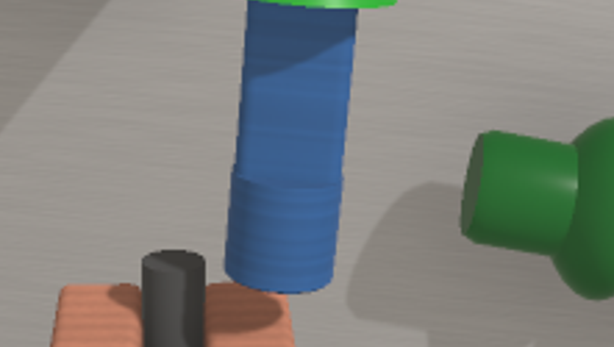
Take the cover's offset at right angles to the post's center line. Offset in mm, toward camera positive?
5.0 mm
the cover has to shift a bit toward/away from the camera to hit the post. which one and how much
away, 5.0 mm
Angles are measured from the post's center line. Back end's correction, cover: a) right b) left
b
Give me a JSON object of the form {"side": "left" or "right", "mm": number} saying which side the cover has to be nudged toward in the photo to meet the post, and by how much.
{"side": "left", "mm": 10.5}
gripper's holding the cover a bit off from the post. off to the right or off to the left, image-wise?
to the right
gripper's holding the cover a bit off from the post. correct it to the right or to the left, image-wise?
to the left
